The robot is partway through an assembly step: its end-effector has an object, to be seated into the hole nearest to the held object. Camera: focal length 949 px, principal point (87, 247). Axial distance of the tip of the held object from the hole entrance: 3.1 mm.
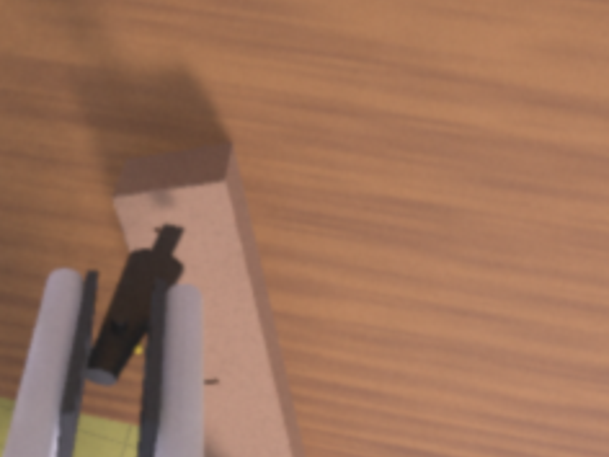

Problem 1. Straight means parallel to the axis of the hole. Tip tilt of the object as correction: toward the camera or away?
As correction, the tip should be tilted 2.8° away from the camera.
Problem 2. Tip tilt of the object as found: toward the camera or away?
As found, the tip is tilted 2.8° toward the camera.
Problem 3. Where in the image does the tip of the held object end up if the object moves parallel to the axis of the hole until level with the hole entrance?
(176, 219)
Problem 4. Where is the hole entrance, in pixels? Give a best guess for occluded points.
(165, 229)
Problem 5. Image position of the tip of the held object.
(173, 227)
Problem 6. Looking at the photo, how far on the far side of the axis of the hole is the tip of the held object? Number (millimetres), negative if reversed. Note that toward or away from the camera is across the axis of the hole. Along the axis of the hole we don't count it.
-3.0
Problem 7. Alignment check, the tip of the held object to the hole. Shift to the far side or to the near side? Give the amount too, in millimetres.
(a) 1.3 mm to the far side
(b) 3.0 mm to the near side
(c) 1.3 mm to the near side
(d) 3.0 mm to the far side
d
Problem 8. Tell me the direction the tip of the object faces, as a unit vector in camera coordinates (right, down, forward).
[0.33, -0.54, 0.77]
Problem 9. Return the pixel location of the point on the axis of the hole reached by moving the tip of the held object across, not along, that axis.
(163, 237)
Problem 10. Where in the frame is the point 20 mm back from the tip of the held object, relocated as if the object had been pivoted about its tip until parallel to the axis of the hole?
(158, 282)
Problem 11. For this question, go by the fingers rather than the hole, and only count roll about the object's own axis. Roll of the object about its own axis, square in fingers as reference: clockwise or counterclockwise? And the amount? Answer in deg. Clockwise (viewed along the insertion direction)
Hard to tell from this view: somewhere between 10.0° clockwise and 23.0° counterclockwise. A closer look or another angle would help.
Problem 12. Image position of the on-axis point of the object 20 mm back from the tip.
(146, 283)
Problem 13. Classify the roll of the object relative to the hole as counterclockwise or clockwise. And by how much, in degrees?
Can't tell exactly from this view: probably between 26.0° clockwise and 7.0° counterclockwise. A closer look or another angle would help.
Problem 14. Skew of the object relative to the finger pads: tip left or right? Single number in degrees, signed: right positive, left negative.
+13.2
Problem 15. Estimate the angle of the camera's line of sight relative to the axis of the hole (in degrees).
33.0
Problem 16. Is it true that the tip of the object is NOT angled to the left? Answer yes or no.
yes
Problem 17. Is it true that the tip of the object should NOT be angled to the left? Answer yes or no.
no
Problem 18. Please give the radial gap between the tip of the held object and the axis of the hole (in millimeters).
3.4
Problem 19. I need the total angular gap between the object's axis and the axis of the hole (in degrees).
7.1
